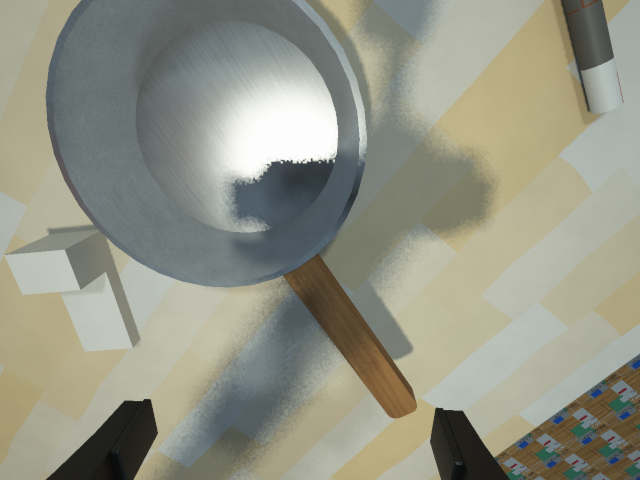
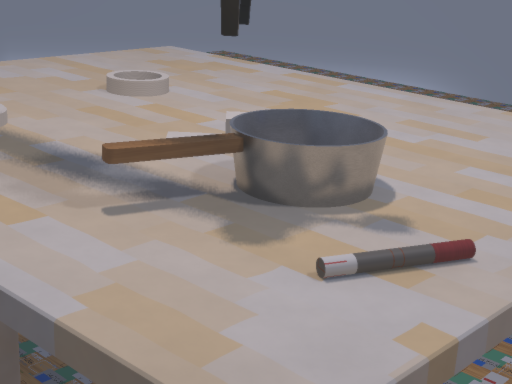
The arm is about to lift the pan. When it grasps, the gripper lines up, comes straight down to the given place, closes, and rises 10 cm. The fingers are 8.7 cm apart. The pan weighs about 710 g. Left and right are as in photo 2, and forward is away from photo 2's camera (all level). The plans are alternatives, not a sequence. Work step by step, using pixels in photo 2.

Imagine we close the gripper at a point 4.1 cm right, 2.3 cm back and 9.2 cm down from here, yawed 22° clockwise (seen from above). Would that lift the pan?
Open fingertips: [253, 143] and [293, 125]
Their height above the table: 7.1 cm
Way in: clear.
Between the pads: nothing. They close 0.7 cm short of it.
Answer: No

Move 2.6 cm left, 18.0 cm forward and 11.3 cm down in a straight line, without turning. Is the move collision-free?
Path of the gripper's tip: [236, 29] to [213, 106]
Height above the table: 16.3 cm to 5.0 cm
Nothing is in the way.
Answer: Yes.

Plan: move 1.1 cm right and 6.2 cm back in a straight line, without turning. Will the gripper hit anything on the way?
Path of the gripper's tip: [236, 29] to [247, 38]
Height above the table: 16.3 cm to 16.3 cm
Nothing is in the way.
Answer: No.

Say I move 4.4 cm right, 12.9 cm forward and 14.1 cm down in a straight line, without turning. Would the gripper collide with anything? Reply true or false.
Path of the gripper's tip: [236, 29] to [272, 143]
Height above the table: 16.3 cm to 2.2 cm
Nothing is in the way.
Answer: false
